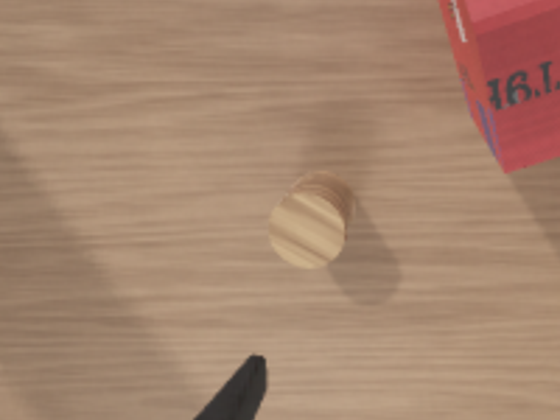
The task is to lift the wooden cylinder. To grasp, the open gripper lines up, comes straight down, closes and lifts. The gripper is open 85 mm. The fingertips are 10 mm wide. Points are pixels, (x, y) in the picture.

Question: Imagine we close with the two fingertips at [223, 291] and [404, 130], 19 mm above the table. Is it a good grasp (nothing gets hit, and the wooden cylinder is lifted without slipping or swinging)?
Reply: Yes.
